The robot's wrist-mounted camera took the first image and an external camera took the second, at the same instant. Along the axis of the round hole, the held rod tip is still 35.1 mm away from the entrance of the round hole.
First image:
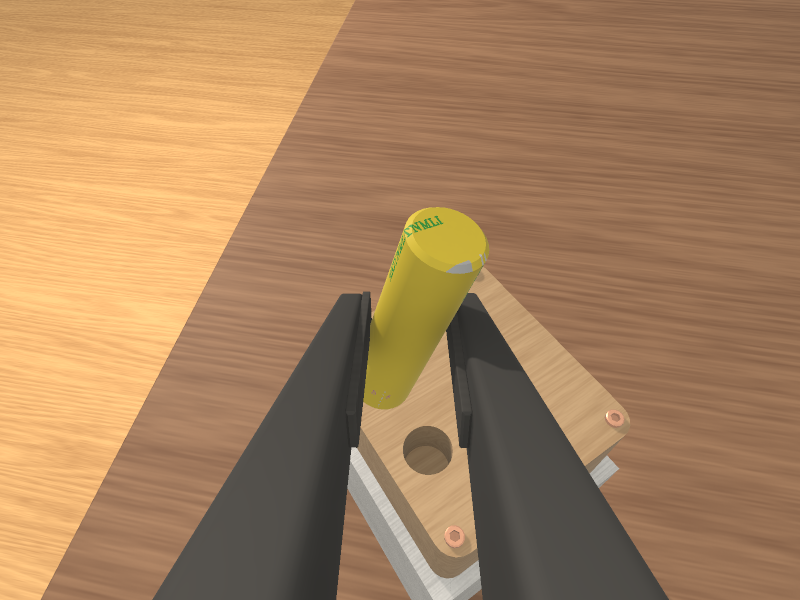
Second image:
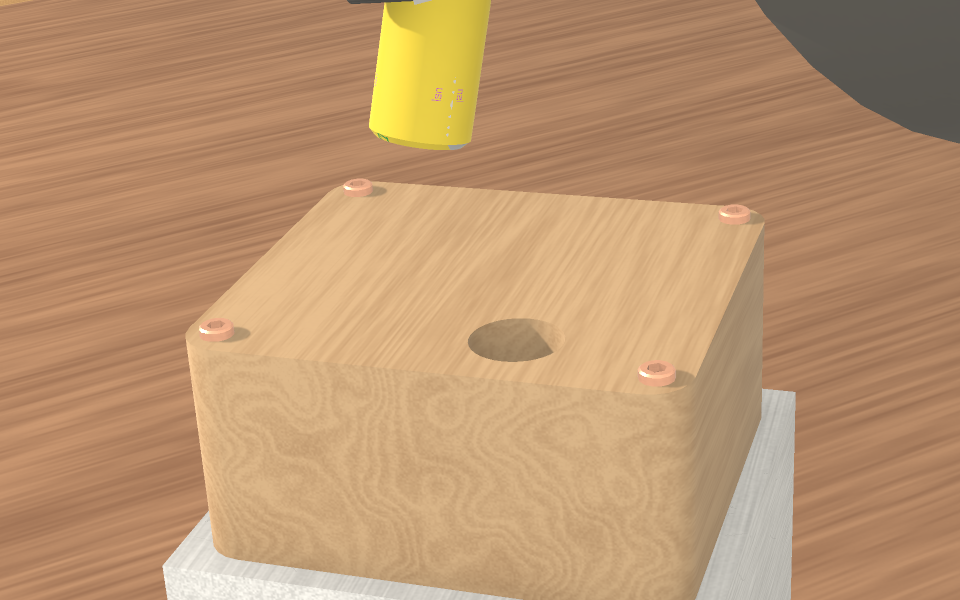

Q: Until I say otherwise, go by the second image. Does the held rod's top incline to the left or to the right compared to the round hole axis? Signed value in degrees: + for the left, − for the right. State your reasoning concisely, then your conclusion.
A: Tip at [419, 139]
10 mm back along its center line: [428, 71]
If it were straight, that would be at [414, 73]
The difference has a component of 13.8 px to the right
At about 7.02 px/mm, that's 13.8 / 7.02 = 2.0 mm
Its top leans asin(2.0 / 10) = 12° that way, so its tip points to the left
So: -12
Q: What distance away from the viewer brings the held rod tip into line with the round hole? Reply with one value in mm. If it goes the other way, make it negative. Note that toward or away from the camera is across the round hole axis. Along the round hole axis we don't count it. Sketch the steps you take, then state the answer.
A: The second image: tip at [419, 139], round hole at [516, 339]
The first image: tip at [380, 383], round hole at [427, 449]
Let g be the gap along the axis, d the offset away from the second image's camera, and s the offset to the right in the second image
s ≈ -12.7 mm
In the second image it looks 29.5 mm out along the axis: 0.9 g + 0.44 d + 0.01 s = 29.5
In the first image it looks 14.7 mm out along the axis: 0.34 g + 0.81 d - 0.48 s = 14.7
Solving: g = 34.9 mm, d = -4.0 mm
So: 4.0
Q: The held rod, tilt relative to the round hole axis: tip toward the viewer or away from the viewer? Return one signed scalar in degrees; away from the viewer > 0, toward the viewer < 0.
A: -9
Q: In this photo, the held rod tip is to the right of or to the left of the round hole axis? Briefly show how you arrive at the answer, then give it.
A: Tip at [419, 139], round hole at [516, 339]
Gap along the axis ≈ 35.1 mm
Pushed straight in, it lands at [434, 356]
Its miss has a component of 82.9 px to the left
Scale that way ≈ 6.51 px/mm
Offset = 82.9 / 6.51 = 12.7 mm
So: left
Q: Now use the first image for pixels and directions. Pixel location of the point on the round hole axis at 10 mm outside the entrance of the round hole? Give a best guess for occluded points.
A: [428, 437]
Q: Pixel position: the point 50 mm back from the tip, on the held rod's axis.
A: [440, 253]
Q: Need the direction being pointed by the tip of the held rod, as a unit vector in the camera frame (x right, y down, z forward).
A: [-0.23, 0.58, 0.78]
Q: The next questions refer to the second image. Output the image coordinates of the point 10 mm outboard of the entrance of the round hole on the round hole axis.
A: [513, 280]
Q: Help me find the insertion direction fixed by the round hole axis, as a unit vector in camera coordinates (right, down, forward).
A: [0.05, 0.91, 0.42]
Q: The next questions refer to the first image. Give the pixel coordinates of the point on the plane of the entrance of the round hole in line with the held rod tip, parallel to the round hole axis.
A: [386, 435]
